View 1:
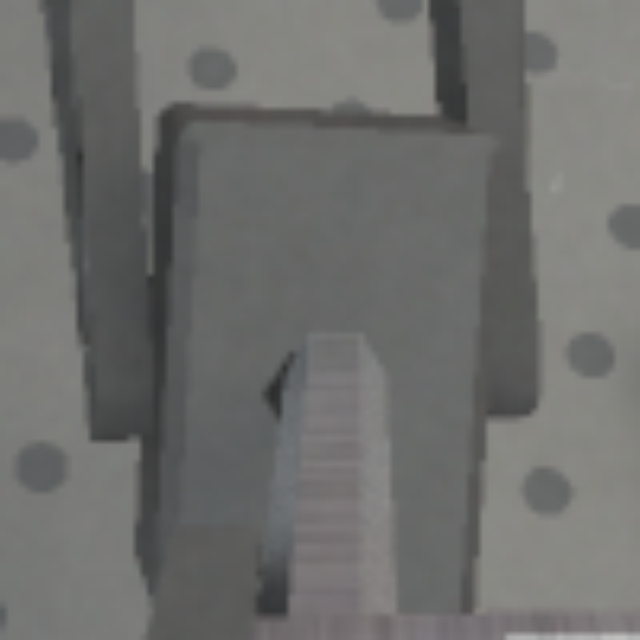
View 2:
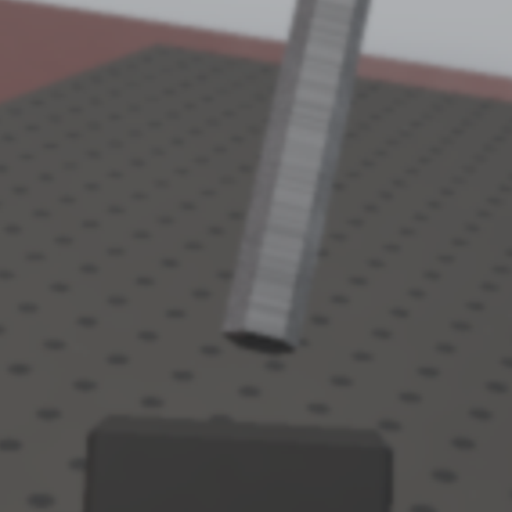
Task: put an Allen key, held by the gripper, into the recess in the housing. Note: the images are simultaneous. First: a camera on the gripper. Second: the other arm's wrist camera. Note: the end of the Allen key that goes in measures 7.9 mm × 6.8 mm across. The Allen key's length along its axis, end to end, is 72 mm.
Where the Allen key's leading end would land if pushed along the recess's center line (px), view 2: x=253, y=437
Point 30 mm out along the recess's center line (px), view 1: x=374, y=474

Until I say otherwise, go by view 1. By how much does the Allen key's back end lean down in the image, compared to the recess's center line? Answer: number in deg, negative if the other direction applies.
4
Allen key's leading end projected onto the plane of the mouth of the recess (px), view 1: x=317, y=353
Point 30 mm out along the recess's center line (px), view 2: x=270, y=156
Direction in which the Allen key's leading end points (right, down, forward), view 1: [-0.06, -0.17, 0.98]

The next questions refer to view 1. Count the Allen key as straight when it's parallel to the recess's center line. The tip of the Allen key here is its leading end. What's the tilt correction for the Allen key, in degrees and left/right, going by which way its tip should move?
9° left

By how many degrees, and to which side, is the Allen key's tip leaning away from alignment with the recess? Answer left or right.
9 degrees, right

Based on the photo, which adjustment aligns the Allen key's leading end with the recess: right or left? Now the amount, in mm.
Left, 0.5 mm

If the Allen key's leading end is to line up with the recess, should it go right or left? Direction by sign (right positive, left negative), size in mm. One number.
-0.5
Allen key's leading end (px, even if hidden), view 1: x=335, y=373
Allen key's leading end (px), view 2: x=258, y=345
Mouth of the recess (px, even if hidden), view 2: x=255, y=439
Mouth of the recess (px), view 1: x=312, y=395
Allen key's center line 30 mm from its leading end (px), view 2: x=317, y=74
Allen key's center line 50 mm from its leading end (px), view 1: x=328, y=579

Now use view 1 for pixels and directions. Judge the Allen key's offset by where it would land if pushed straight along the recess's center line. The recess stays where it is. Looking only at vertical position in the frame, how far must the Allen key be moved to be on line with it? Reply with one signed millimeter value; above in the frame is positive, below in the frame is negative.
-3.5 mm

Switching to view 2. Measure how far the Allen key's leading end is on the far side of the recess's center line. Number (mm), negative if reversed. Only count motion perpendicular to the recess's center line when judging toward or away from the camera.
-3.5

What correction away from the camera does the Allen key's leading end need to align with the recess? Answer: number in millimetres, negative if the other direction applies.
3.5
